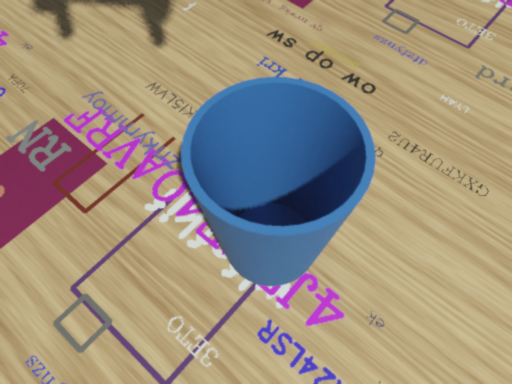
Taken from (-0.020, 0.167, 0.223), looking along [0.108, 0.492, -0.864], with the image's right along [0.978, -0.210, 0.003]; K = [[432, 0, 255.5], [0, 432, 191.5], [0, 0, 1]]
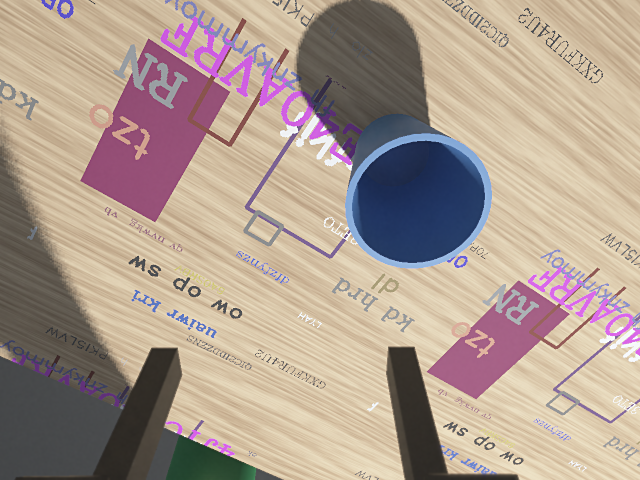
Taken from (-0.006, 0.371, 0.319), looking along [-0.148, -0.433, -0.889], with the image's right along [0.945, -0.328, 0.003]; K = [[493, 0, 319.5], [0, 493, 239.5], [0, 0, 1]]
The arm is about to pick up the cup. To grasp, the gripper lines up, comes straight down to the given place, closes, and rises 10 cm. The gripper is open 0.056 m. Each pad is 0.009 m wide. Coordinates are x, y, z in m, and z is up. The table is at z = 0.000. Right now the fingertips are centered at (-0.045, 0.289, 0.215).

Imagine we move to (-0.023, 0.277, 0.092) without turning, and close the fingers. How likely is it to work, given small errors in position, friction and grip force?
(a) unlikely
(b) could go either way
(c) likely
a
